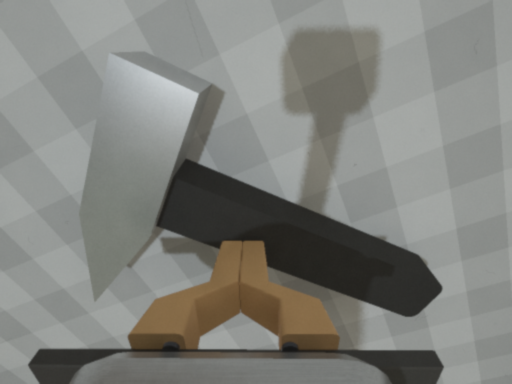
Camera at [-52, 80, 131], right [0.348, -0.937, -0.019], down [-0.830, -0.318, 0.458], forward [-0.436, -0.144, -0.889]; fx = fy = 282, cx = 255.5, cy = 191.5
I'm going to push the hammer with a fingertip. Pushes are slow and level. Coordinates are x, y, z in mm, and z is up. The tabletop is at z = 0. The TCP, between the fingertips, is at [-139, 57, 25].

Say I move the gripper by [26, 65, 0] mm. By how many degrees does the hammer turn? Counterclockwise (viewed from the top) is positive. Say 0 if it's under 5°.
0
